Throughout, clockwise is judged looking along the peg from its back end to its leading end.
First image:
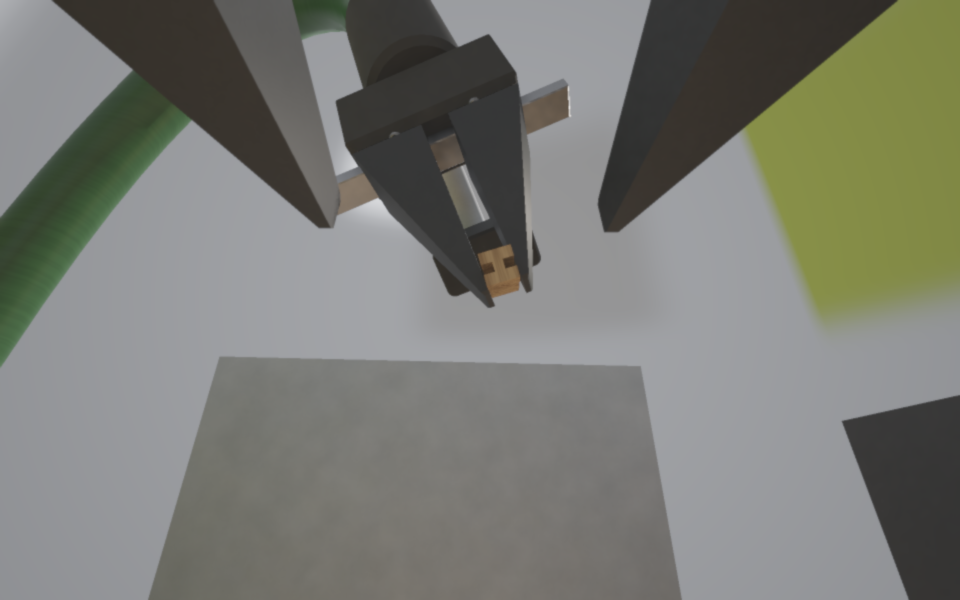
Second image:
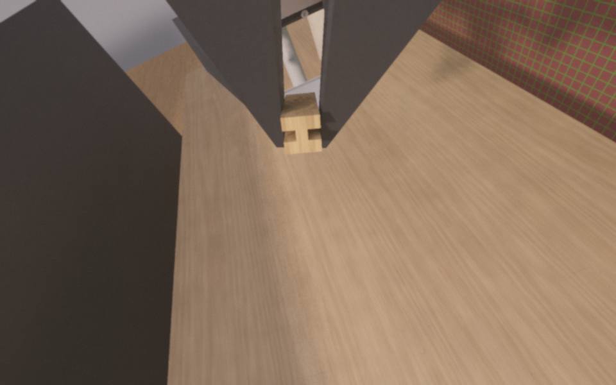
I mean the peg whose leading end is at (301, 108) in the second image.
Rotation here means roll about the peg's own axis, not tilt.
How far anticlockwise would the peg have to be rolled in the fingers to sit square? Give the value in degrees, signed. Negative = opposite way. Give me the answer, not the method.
-6

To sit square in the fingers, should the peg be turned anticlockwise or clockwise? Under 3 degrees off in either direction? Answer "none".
Clockwise

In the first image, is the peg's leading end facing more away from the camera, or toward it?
Toward
